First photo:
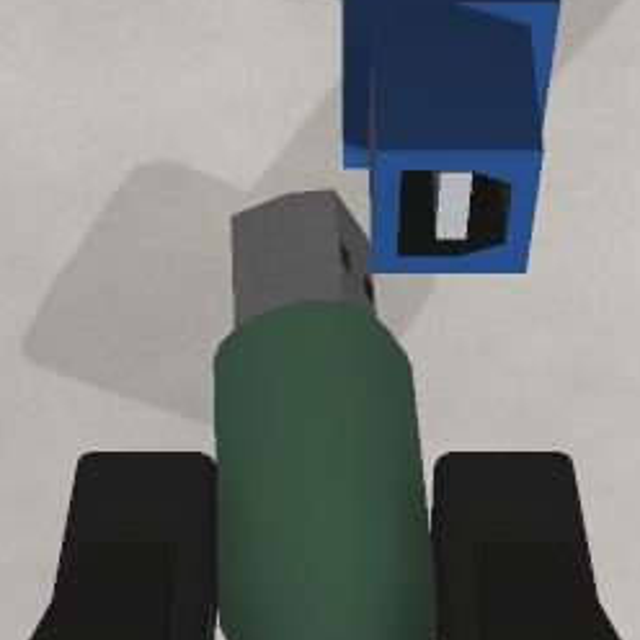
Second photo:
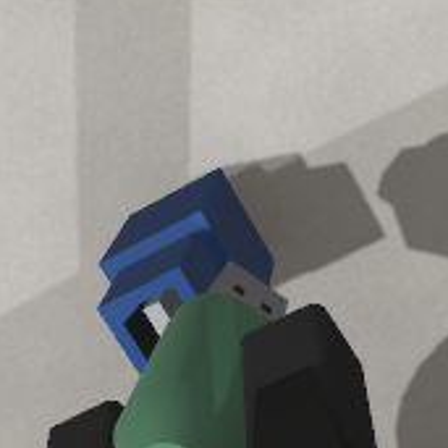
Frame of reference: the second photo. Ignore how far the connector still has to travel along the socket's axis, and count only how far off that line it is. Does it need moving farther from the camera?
Yes.

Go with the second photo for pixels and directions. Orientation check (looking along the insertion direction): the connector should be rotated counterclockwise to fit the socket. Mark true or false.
False

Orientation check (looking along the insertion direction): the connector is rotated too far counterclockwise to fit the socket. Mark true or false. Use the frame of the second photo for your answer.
True

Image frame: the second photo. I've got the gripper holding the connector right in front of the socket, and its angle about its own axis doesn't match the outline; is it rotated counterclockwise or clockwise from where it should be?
It's rotated 27° counterclockwise from where it should be.

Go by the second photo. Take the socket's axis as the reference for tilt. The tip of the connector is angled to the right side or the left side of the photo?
It is angled to the right side.

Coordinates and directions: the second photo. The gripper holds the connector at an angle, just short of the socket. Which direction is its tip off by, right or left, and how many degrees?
Right, 2 degrees

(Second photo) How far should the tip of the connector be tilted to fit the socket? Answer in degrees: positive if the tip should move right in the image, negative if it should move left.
-2°

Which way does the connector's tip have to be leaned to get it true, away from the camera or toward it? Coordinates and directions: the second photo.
Away

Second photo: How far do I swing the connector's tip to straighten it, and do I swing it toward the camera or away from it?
2°, away from the camera

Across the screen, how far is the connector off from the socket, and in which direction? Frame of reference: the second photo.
7.5 mm to the right
